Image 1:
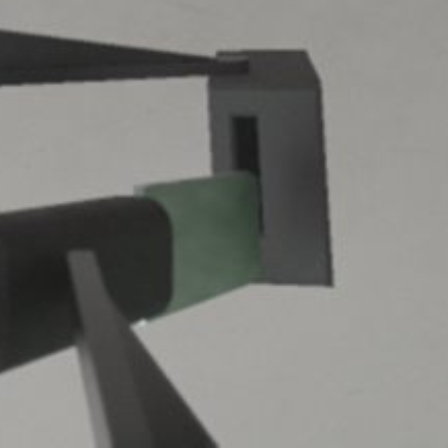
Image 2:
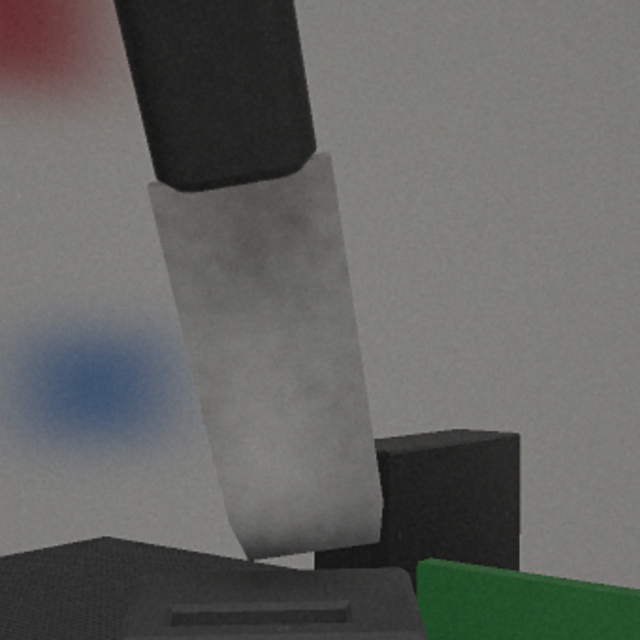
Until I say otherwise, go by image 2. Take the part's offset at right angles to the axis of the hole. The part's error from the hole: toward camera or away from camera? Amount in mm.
Away from camera, 1.4 mm.

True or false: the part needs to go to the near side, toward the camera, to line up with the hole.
True

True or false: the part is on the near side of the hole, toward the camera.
False

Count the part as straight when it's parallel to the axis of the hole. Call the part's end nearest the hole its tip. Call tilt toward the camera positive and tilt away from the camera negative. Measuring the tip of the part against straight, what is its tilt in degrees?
-19.1°

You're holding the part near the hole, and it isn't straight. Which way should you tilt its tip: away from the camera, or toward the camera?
toward

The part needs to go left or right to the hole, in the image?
Left

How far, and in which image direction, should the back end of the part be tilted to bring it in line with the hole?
8.0° to the right

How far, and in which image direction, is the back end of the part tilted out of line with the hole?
8.0° to the left

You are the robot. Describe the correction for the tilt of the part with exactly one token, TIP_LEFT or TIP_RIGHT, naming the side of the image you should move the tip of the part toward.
TIP_LEFT
